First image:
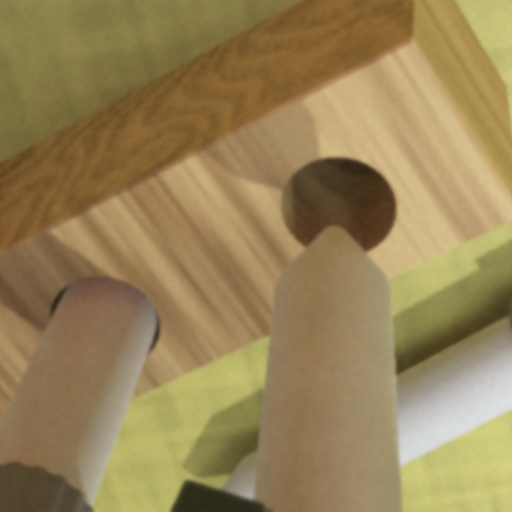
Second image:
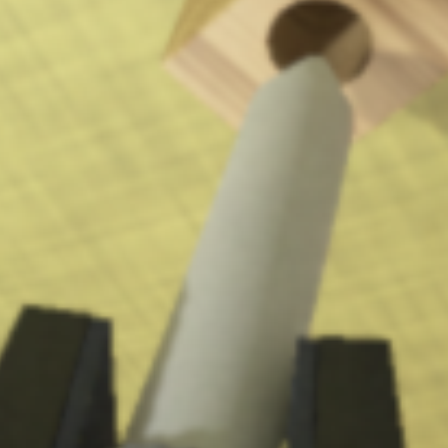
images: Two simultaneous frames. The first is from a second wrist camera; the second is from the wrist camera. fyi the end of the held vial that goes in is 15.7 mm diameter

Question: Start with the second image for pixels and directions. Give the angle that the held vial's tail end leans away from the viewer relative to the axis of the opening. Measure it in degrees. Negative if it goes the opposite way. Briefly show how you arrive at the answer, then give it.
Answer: Leading end at [316, 66]
50 mm back along its center line: [250, 290]
If it were straight, that would be at [280, 291]
The difference has a component of 4.4 px away from the viewer
At about 5.86 px/mm, that's 4.4 / 5.86 = 0.8 mm
Its tail end leans asin(0.8 / 50) = 1° that way, so its leading end points toward the viewer
Answer: +1
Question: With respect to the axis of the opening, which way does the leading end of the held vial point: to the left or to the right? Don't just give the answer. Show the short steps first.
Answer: Leading end at [316, 66]
50 mm back along its center line: [250, 290]
If it were straight, that would be at [280, 291]
The difference has a component of 29.1 px to the left
At about 8.56 px/mm, that's 29.1 / 8.56 = 3.4 mm
Its tail end leans asin(3.4 / 50) = 4° that way, so its leading end points to the right
Answer: right
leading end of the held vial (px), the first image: [334, 237]
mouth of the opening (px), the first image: [338, 208]
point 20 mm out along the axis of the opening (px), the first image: [326, 289]
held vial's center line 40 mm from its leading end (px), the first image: [329, 443]
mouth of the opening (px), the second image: [319, 44]
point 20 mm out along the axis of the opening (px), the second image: [308, 115]
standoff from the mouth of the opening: 7.2 mm
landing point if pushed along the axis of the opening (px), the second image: [319, 42]
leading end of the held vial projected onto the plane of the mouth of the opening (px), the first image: [338, 210]
